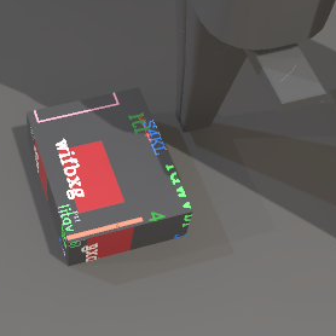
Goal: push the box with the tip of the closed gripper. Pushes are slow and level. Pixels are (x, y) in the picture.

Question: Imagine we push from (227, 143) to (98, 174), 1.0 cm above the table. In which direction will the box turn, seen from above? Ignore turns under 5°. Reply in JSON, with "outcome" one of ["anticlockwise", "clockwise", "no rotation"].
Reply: {"outcome": "no rotation"}

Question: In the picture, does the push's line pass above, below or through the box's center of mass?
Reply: Through it

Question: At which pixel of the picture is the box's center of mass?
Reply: (105, 173)
